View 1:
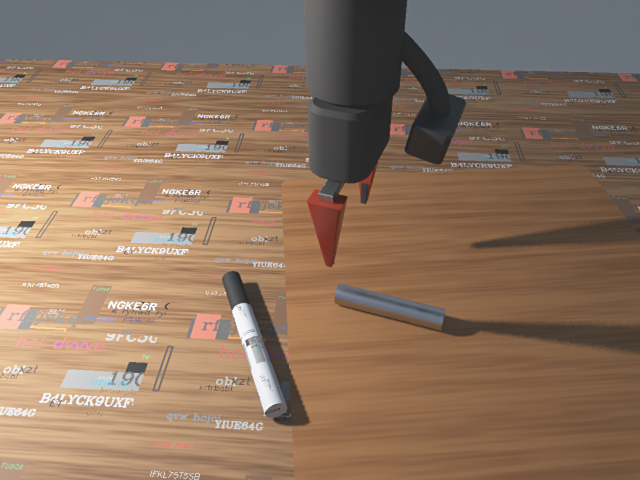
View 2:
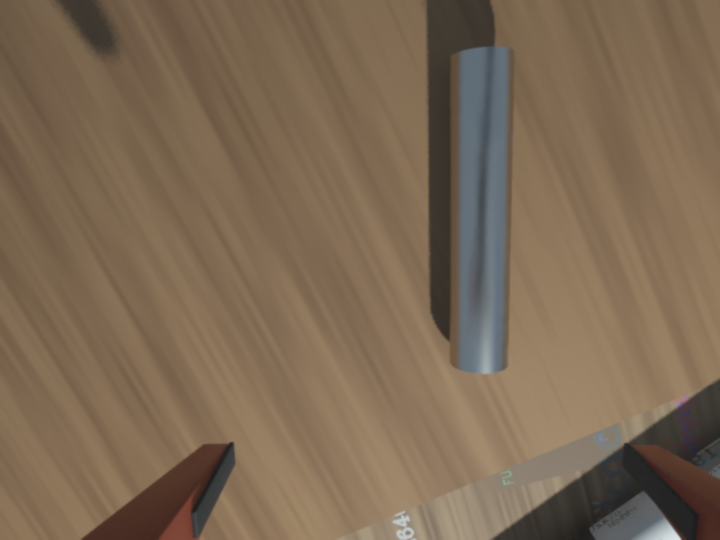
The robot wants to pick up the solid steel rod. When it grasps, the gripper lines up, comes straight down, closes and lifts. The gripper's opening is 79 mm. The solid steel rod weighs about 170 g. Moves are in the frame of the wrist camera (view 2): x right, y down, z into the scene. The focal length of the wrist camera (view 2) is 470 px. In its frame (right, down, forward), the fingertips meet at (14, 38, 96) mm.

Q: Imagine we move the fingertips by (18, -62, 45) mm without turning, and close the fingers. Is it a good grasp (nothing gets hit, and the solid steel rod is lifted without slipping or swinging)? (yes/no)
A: yes
